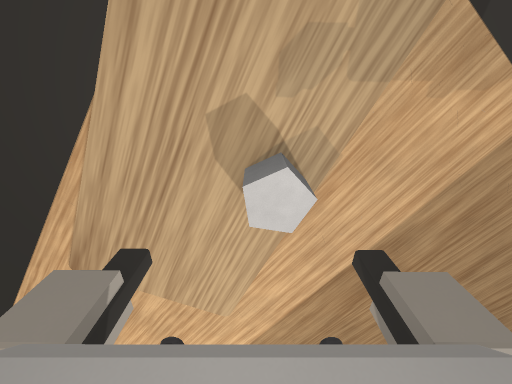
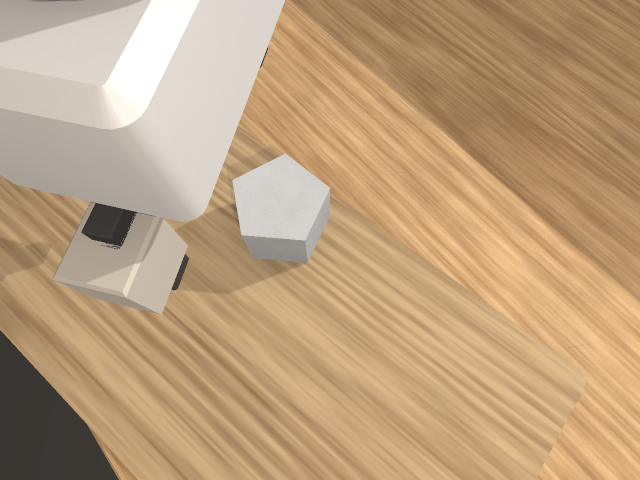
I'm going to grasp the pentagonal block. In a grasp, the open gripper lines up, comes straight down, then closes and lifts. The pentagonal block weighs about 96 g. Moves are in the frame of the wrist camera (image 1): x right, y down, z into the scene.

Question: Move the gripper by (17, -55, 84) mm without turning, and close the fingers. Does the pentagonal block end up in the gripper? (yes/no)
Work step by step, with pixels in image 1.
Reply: Open fingertips: (219, 162) and (327, 163)
Their height above the table: 19 mm
Way in: clear.
The fingers overlap it by 24 mm from their tips.
They meet a corner or a slope.
That's too steep for friction to hold.
Answer: no
